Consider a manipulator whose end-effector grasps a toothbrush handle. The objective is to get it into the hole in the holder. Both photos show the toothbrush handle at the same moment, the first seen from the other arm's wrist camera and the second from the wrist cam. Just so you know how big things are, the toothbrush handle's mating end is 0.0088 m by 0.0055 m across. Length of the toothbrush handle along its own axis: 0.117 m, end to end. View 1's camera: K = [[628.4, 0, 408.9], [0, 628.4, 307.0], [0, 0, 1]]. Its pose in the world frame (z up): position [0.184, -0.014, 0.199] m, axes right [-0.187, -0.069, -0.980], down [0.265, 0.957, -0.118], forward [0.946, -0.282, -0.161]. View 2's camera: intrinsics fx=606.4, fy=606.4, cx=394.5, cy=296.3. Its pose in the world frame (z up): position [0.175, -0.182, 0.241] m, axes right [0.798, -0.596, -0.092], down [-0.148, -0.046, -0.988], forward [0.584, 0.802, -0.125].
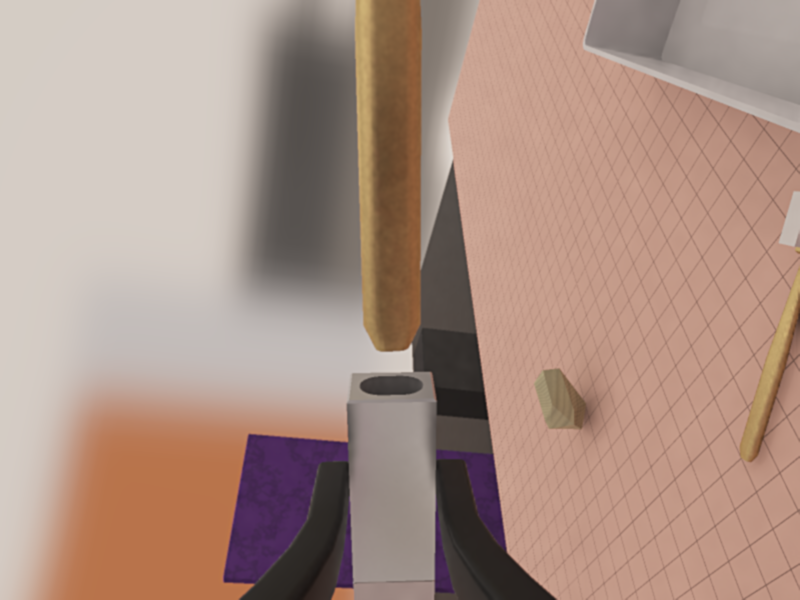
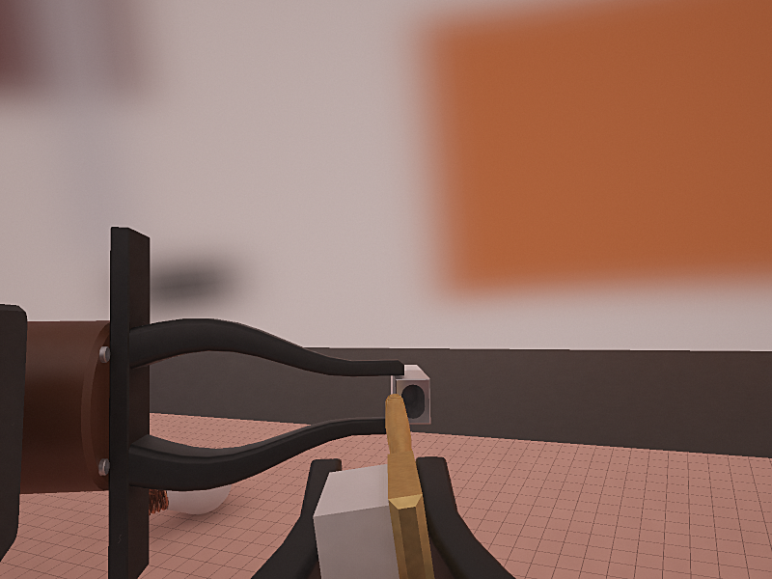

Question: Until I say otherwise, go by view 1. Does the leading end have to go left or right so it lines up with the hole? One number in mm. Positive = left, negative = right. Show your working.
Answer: Leading end at (392, 347), hole at (391, 385)
Gap along the axis ≈ 9.4 mm
Pushed straight in, it lands at (392, 401)
Its miss has a component of 1.3 px right
Scale that way ≈ 6.06 px/mm
Offset = 1.3 / 6.06 = 0.2 mm
=> 0.2
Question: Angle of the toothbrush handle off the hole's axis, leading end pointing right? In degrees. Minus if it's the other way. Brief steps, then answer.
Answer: Leading end at (392, 347)
30 mm back along its center line: (389, 149)
If it were straight, that would be at (389, 149)
The difference has a component of 0.3 px right
At about 7.14 px/mm, that's 0.3 / 7.14 = 0.0 mm
Its back end leans asin(0.0 / 30) = 0° that way
=> 0
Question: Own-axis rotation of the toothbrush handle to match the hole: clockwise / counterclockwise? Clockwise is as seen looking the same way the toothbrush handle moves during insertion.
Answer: clockwise
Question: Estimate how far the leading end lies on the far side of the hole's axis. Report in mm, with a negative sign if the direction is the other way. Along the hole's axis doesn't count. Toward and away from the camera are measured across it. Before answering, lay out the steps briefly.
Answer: Leading end at (392, 347), hole at (391, 385)
Gap along the axis ≈ 9.4 mm
Pushed straight in, it lands at (392, 401)
Its miss has a component of 16.4 px closer to the camera
Scale that way ≈ 2.72 px/mm
Offset = 16.4 / 2.72 = 6.0 mm
=> -6.0
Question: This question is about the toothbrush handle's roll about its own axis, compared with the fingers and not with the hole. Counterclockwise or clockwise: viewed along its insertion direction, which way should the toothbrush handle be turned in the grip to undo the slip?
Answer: It should be turned clockwise in the grip.
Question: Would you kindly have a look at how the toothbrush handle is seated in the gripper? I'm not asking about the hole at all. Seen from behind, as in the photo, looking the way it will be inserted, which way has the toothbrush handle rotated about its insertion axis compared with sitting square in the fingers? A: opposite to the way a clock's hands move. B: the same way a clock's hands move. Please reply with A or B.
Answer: A
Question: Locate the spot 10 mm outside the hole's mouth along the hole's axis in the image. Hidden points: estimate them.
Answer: (390, 329)
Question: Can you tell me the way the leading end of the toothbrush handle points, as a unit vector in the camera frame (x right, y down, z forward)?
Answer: [0.00, 0.94, 0.33]
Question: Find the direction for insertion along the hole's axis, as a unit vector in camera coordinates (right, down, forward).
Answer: [0.00, 0.95, 0.32]
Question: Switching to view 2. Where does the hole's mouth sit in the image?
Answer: (413, 401)
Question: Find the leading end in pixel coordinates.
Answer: (395, 406)
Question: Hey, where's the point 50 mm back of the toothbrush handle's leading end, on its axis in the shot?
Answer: (399, 437)
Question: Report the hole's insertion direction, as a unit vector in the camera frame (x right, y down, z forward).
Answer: [-0.03, 0.04, 1.00]
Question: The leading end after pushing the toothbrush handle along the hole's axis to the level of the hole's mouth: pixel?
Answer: (394, 402)
